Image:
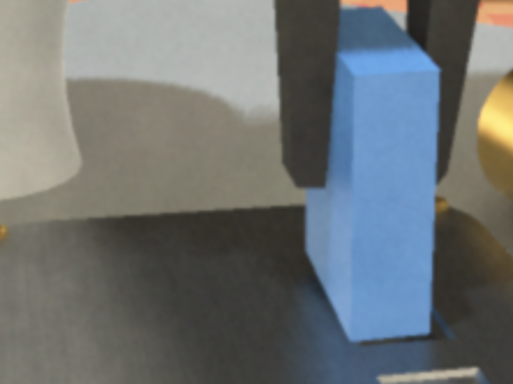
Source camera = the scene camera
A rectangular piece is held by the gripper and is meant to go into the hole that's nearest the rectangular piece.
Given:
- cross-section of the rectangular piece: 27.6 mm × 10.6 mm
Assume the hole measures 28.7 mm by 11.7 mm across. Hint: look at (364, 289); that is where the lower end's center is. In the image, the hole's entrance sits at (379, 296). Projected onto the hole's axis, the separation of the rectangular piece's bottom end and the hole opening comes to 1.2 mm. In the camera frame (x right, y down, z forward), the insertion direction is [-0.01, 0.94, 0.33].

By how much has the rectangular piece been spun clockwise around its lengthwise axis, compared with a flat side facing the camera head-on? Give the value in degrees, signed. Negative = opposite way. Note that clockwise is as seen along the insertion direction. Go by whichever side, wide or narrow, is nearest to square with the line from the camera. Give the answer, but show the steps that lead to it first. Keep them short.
Across its lower end, its midline runs from (326, 293) to (401, 286)
Square to the camera, that would run from (325, 288) to (402, 290)
So it's rolled about 15° counterclockwise
Answer: -15
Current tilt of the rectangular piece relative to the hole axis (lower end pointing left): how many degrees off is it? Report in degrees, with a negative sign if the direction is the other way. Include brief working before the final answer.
Lower end at (364, 289)
30 mm back along its center line: (368, 83)
If it were straight, that would be at (369, 78)
The difference has a component of 1.1 px left
At about 7.66 px/mm, that's 1.1 / 7.66 = 0.1 mm
Its upper end leans asin(0.1 / 30) = 0° that way
Answer: 0
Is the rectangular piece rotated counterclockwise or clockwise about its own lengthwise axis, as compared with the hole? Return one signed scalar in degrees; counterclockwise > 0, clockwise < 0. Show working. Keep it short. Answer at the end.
Across its lower end, its midline runs from (326, 293) to (401, 286)
Matched to the hole, that would run from (326, 293) to (401, 286)
So it's rolled about 0°
Answer: 0
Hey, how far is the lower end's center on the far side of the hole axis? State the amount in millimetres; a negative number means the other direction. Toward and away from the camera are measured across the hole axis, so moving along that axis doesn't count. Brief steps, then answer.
Lower end at (364, 289), hole at (379, 296)
Gap along the axis ≈ 1.2 mm
Pushed straight in, it lands at (364, 297)
Its miss has a component of 1.6 px to the near side
Scale that way ≈ 2.87 px/mm
Offset = 1.6 / 2.87 = 0.6 mm
Answer: -0.6
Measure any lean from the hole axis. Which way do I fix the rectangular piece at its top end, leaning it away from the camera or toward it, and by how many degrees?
Away from the camera, 4°
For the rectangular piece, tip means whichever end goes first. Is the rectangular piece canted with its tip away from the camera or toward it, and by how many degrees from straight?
Tip away from the camera, 4°
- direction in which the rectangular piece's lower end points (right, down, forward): [0.00, 0.92, 0.40]
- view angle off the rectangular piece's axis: 63°
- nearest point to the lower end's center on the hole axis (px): (379, 288)
